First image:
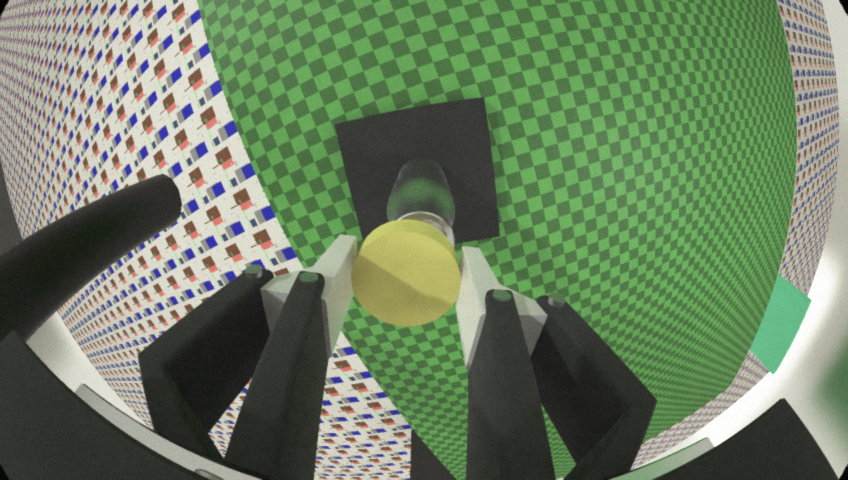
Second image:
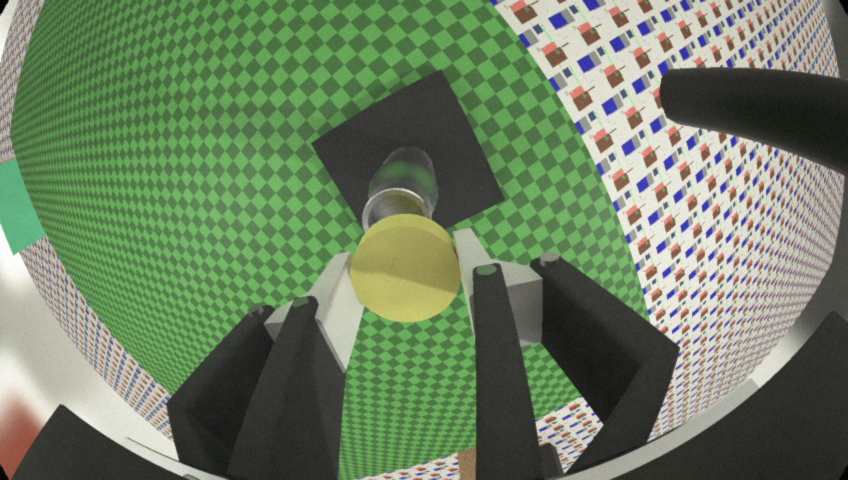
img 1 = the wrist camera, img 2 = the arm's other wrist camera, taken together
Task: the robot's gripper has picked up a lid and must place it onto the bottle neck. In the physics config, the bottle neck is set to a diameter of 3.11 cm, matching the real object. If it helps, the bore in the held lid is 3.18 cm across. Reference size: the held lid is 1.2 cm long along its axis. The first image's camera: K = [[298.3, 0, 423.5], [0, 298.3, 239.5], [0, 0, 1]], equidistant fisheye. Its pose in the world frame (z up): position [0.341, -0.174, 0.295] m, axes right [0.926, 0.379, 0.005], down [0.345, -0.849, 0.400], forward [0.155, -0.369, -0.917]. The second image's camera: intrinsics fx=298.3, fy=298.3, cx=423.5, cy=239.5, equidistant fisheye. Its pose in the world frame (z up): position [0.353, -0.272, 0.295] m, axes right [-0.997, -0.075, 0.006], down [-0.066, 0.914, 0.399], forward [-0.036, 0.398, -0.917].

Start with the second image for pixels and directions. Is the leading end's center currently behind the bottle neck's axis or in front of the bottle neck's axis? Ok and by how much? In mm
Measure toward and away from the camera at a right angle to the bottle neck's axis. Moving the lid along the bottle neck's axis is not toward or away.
Behind, 2.4 mm
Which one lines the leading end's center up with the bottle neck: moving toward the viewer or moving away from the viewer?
Toward
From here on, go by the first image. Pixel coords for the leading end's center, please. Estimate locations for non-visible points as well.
(407, 266)
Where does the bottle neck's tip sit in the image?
(420, 244)
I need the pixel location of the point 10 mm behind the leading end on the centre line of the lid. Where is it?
(405, 281)
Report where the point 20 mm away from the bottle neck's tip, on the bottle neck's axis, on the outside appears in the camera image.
(420, 265)
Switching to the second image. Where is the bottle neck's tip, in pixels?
(396, 222)
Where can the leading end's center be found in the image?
(406, 261)
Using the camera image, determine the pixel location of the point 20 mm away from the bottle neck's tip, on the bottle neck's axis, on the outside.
(392, 240)
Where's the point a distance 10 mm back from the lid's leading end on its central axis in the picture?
(405, 275)
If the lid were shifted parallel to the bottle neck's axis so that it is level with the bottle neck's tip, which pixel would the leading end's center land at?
(409, 230)
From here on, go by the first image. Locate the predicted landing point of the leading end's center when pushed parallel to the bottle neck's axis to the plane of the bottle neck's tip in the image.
(410, 234)
